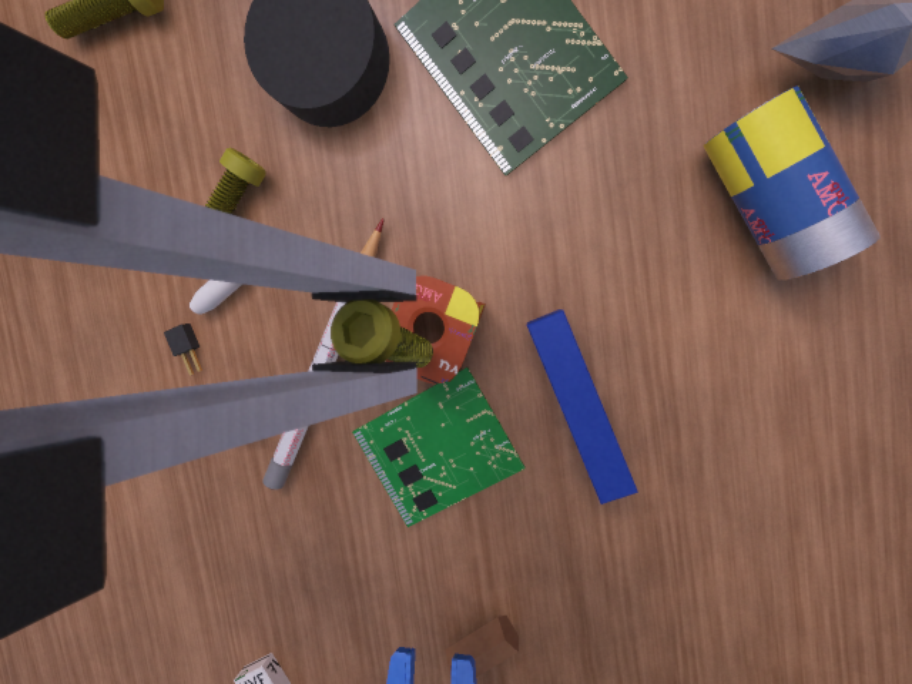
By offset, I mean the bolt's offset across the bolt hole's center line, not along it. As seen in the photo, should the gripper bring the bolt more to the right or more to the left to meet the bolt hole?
It should bring it more to the right.

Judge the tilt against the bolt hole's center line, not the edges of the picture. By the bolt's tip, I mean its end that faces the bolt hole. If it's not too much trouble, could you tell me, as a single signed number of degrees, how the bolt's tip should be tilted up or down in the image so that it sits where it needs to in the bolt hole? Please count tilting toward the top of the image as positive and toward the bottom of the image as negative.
+14.1°

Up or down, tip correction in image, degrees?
Up 14.1°

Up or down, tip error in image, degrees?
Down 14.1°

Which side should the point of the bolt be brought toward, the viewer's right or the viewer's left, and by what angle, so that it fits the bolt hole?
The viewer's left, 6.2°

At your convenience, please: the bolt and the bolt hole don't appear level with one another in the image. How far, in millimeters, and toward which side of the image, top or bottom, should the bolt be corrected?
Toward the top, 8.8 mm

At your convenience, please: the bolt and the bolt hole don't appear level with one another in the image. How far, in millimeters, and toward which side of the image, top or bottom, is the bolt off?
Toward the bottom, 8.8 mm
